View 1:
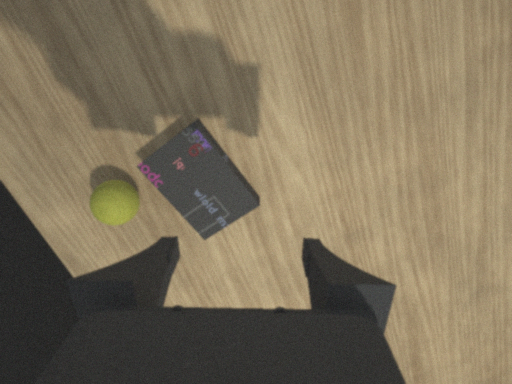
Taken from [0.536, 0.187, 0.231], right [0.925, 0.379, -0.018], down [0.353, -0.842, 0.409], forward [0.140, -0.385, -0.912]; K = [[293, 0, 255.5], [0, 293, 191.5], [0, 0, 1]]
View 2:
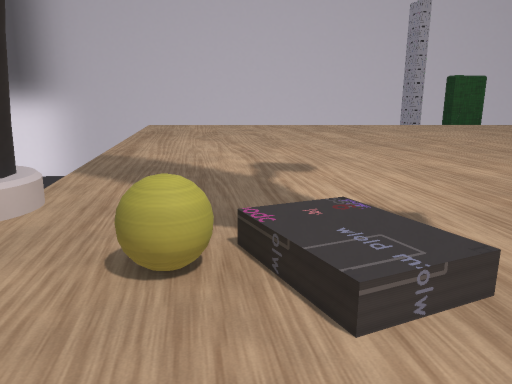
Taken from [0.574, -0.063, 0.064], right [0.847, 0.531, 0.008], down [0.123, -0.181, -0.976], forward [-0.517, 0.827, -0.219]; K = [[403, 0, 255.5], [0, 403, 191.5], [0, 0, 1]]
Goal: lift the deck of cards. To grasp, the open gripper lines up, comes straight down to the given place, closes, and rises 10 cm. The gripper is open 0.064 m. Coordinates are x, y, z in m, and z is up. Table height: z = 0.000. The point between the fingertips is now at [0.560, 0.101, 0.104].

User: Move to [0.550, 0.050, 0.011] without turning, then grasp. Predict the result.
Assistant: It slips out as the fingers close.

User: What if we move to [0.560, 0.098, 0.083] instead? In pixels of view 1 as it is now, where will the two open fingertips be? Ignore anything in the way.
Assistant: [186, 230] and [295, 232]

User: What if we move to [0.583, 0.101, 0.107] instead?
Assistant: [219, 263] and [342, 265]

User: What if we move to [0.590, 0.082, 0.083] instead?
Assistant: [225, 266] and [328, 268]

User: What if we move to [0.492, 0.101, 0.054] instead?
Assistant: [97, 167] and [196, 168]

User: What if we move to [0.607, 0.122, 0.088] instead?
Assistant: [276, 229] and [390, 231]

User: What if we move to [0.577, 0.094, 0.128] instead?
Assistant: [197, 300] and [335, 302]

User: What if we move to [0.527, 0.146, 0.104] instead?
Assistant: [137, 145] and [280, 146]
